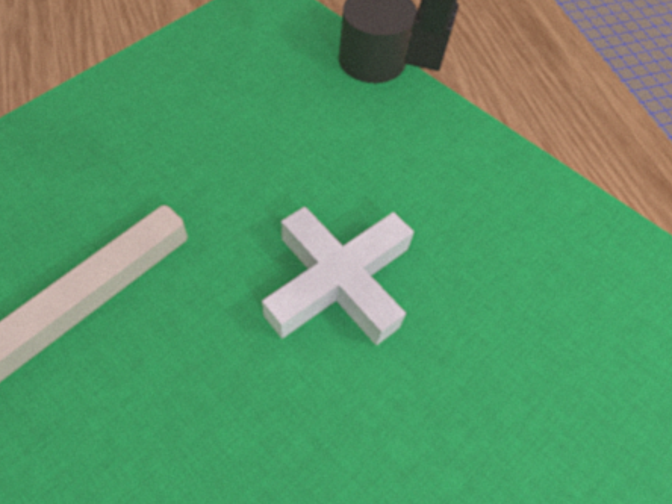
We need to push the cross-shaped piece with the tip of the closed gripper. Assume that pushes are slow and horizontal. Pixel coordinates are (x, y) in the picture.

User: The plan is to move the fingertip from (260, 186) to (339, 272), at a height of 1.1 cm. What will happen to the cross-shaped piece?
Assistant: It slides along with almost no turn.
